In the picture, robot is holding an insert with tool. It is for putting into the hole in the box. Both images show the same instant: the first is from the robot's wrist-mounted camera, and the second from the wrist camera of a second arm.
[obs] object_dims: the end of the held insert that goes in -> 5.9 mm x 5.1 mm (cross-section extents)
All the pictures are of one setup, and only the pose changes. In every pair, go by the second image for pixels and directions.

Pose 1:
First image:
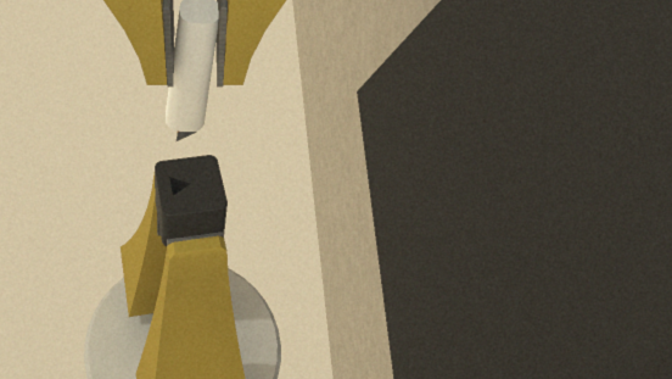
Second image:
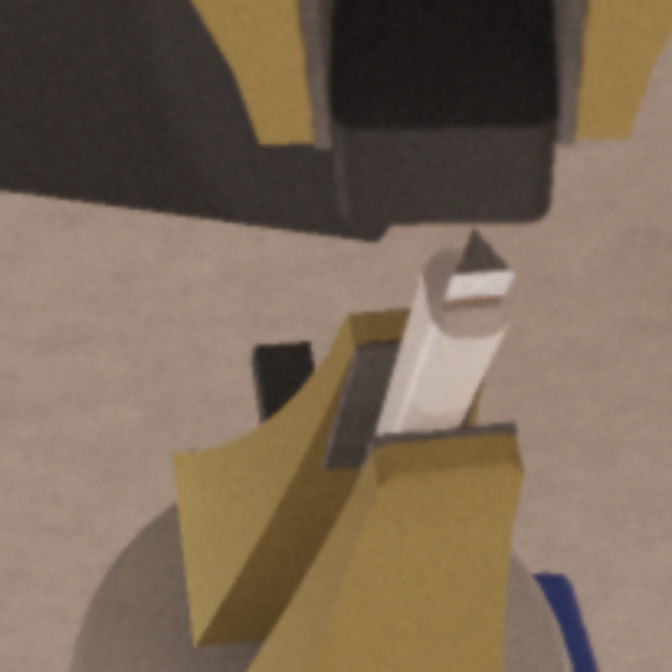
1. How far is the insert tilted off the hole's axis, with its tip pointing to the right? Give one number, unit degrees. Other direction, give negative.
9
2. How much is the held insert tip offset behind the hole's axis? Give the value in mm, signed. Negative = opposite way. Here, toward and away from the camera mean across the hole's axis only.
2
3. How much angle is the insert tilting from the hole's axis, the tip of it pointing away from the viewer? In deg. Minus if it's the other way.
-1
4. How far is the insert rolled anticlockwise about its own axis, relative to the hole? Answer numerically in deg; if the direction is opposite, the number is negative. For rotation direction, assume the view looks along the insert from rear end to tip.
-10
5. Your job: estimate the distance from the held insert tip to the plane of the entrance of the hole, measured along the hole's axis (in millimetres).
19

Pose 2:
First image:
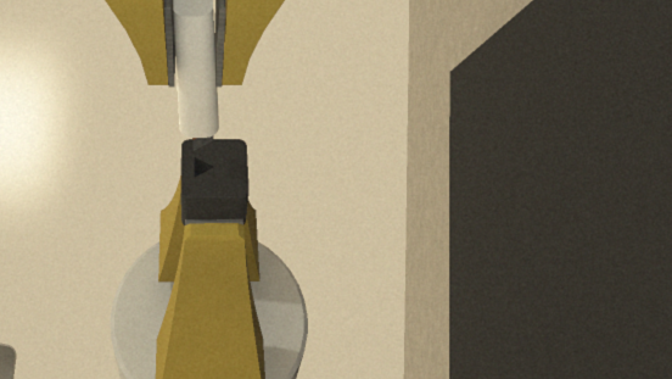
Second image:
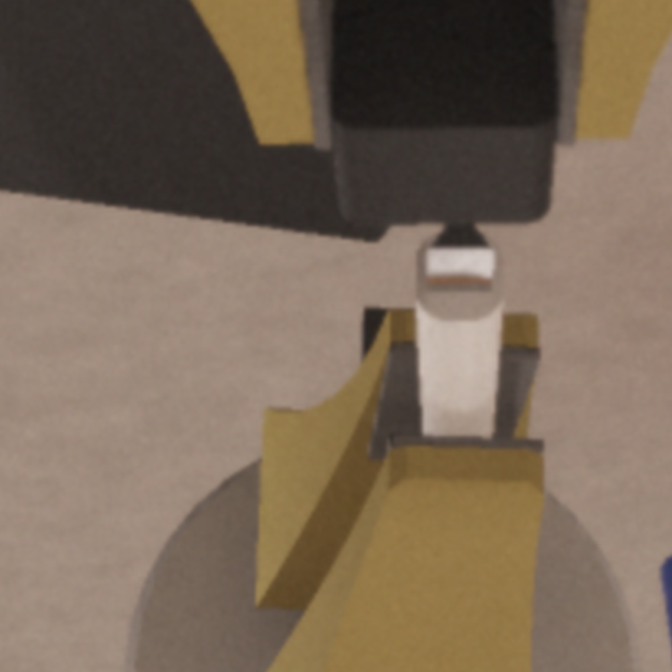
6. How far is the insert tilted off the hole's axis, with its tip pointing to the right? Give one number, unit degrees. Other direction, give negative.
0
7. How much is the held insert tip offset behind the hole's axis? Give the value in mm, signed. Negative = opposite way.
0
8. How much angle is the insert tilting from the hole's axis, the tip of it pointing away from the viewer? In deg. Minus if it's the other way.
2
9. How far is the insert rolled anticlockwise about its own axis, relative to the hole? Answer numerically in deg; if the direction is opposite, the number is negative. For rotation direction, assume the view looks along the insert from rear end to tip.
0
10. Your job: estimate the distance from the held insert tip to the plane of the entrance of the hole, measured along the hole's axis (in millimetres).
10

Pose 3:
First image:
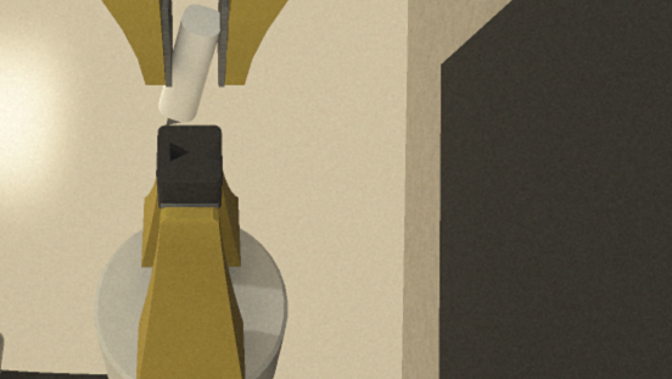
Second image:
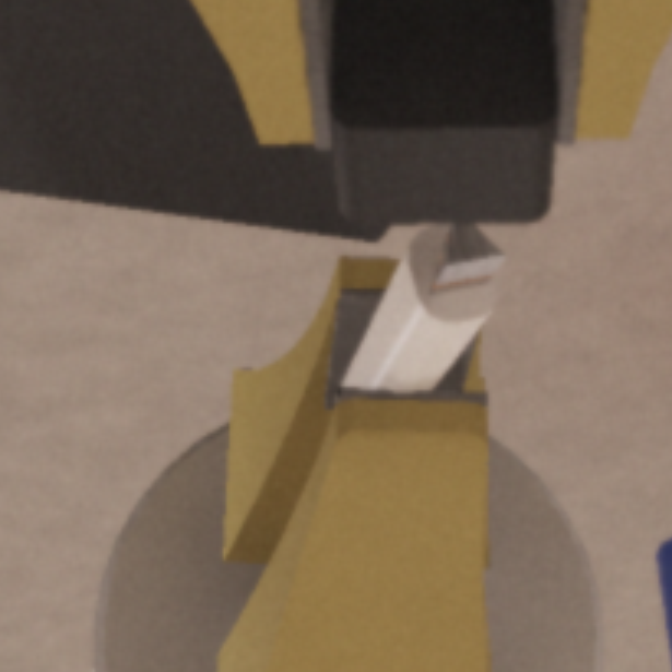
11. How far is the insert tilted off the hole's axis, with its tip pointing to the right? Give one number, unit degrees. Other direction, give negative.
12
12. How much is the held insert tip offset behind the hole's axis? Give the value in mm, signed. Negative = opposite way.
0
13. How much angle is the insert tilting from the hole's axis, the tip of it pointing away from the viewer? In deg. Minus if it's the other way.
-7
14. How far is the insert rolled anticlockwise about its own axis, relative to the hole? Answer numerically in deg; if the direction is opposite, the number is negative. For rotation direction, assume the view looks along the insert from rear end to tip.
-16
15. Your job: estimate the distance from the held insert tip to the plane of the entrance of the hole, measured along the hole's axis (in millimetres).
13

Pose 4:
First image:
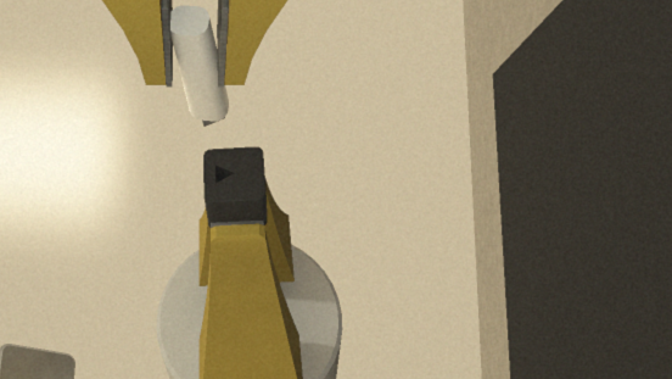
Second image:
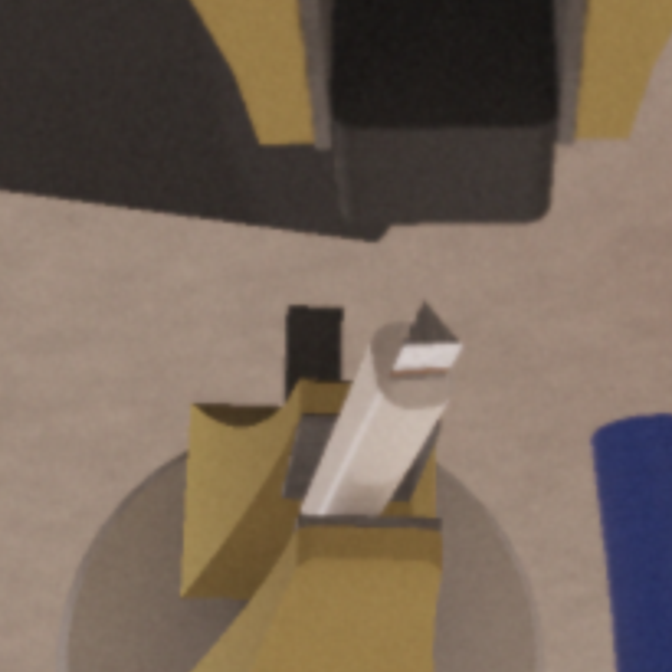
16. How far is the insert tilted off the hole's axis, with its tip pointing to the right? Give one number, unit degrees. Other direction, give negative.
14
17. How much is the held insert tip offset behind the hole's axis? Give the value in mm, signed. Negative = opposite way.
-1
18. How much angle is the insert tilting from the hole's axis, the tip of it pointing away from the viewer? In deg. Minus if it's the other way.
1
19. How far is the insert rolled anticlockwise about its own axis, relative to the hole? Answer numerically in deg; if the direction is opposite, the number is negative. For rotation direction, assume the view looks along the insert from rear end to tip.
-10
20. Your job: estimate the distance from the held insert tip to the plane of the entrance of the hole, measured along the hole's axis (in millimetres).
29

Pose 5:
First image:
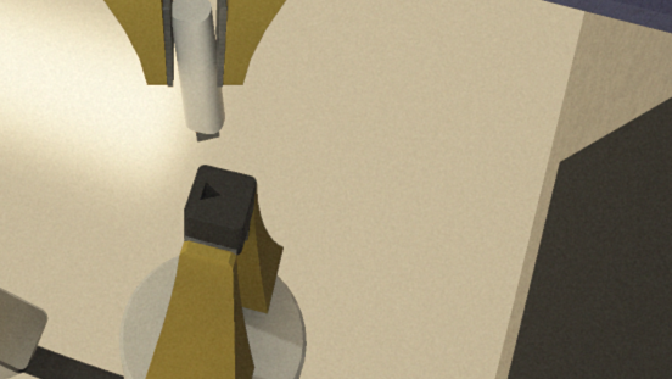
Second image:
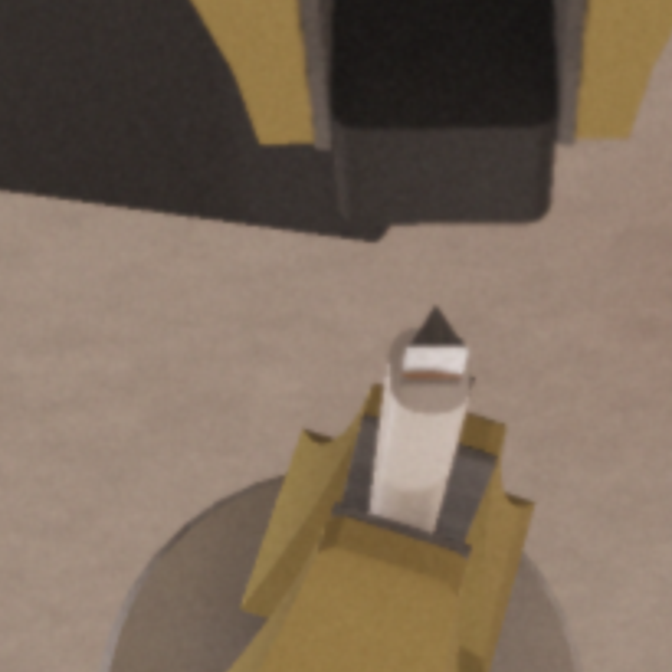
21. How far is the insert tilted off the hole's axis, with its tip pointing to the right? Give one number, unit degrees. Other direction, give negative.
6
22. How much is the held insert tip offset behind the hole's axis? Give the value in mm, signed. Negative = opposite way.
-1
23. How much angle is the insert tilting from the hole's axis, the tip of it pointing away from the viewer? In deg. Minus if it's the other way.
3
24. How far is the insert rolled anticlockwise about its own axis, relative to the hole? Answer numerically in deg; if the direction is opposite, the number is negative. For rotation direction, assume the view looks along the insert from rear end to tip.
-1
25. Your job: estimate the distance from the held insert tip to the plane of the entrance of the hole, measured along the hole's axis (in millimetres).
30

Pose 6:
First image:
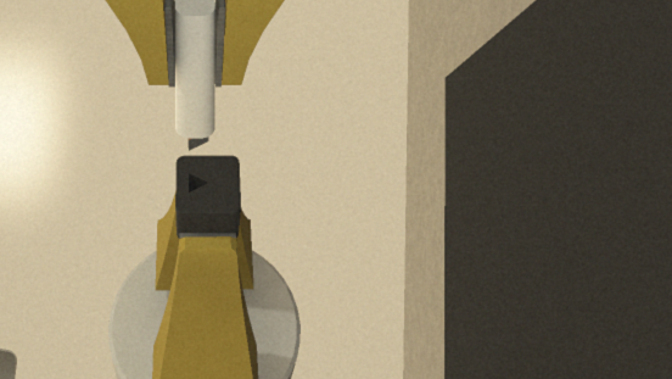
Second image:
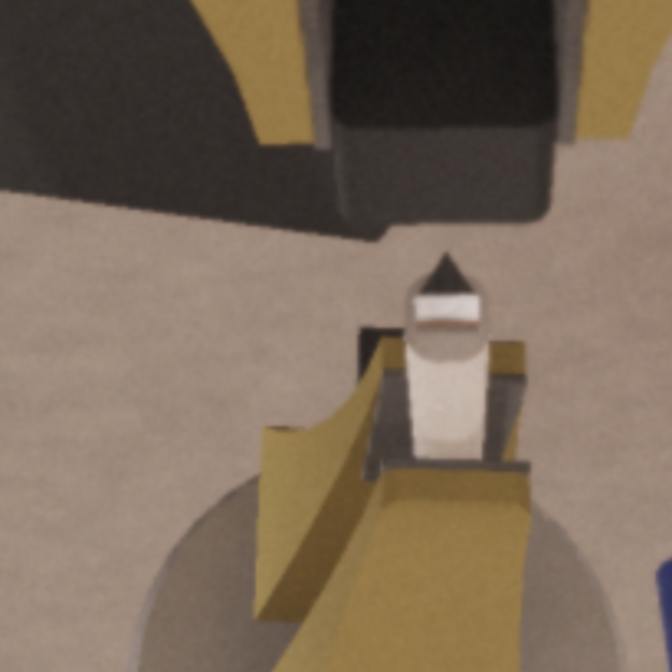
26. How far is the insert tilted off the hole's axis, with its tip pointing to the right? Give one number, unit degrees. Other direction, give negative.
0
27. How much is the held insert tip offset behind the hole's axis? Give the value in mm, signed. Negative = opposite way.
0
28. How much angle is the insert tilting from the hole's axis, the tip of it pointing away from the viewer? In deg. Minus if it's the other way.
0
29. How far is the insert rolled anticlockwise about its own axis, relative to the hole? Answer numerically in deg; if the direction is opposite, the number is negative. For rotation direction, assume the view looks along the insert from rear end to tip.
0
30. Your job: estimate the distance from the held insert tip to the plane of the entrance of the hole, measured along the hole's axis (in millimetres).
20
